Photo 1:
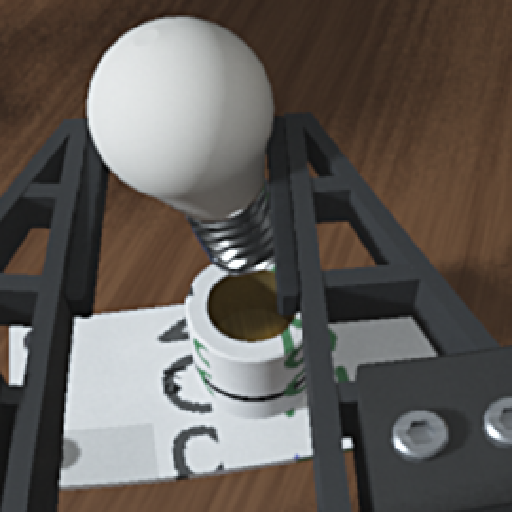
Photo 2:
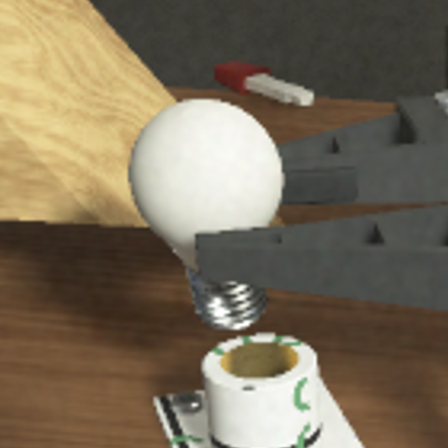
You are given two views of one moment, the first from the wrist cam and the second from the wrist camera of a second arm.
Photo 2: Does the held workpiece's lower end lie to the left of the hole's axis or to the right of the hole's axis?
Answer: Left
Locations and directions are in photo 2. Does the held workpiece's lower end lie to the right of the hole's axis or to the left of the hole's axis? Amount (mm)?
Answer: Left, 3.7 mm
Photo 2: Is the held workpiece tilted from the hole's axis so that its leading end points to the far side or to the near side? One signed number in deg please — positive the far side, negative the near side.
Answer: +17
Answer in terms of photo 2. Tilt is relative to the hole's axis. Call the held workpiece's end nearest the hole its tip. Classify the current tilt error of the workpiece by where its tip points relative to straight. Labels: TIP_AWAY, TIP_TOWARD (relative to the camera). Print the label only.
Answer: TIP_AWAY
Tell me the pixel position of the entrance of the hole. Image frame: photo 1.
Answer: (251, 304)
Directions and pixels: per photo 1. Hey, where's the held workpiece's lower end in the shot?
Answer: (249, 243)
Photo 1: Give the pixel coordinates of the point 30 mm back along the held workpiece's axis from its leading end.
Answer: (167, 81)
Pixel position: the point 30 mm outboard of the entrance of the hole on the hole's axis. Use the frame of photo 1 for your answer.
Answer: (244, 169)
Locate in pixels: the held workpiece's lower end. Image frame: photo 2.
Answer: (232, 306)
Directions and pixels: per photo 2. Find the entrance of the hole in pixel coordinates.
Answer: (259, 360)
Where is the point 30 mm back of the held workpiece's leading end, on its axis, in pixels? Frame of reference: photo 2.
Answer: (201, 153)
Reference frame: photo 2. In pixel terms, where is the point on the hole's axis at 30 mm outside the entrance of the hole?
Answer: (245, 187)
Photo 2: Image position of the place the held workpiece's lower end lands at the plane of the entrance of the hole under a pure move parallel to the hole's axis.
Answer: (237, 361)
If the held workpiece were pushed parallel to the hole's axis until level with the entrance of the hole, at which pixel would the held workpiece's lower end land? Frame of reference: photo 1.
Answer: (252, 283)
